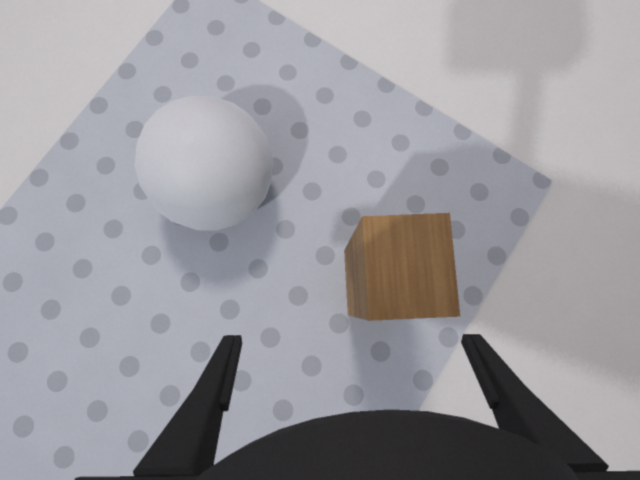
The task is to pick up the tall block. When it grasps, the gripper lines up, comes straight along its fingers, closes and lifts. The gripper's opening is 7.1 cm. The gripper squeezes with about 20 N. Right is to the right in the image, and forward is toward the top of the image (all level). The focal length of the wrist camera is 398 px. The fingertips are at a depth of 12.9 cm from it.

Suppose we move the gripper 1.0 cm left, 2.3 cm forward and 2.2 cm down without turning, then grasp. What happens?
A finger hits the tall block on the way in.
